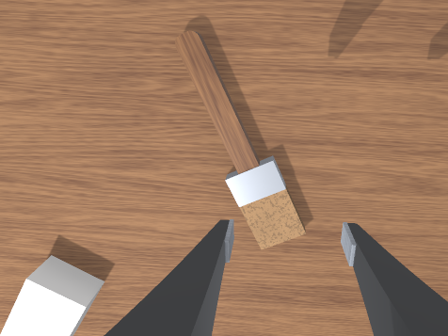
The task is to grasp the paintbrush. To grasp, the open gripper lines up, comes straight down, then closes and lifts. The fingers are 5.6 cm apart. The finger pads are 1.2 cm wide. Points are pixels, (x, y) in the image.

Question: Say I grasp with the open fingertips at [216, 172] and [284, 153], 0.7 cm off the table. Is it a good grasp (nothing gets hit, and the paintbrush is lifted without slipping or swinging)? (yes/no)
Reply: yes
